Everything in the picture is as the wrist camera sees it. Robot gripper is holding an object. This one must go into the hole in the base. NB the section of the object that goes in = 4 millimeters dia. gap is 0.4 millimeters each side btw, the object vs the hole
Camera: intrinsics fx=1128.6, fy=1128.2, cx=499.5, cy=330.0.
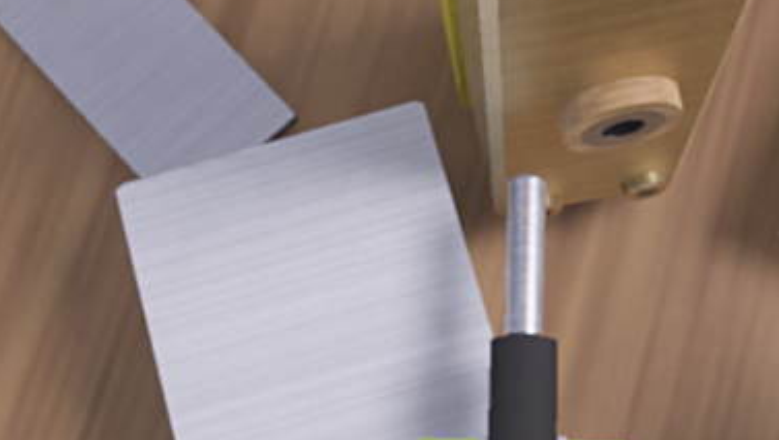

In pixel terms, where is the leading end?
[527, 177]

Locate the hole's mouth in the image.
[623, 128]

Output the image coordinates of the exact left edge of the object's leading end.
[514, 178]

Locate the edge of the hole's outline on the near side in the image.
[622, 120]

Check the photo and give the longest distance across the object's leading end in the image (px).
26

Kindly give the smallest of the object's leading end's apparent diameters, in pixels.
8

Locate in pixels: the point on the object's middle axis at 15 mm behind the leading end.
[524, 313]

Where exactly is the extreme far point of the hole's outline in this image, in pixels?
[623, 136]

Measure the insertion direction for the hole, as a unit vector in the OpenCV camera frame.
[-0.20, -0.96, 0.19]

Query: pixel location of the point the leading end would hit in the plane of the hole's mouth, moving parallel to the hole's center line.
[524, 164]

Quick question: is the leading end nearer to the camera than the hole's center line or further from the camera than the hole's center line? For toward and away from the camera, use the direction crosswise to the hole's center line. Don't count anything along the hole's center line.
Further

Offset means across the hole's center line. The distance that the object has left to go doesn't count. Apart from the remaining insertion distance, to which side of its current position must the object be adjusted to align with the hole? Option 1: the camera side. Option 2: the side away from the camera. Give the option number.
1

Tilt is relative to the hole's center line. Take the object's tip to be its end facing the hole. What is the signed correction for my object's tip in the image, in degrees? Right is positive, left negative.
-13°

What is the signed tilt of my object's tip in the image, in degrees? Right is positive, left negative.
13°

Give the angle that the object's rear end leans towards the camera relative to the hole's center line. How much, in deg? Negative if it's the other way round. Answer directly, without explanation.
2

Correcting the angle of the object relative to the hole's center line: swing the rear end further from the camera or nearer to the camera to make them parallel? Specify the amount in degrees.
2° further
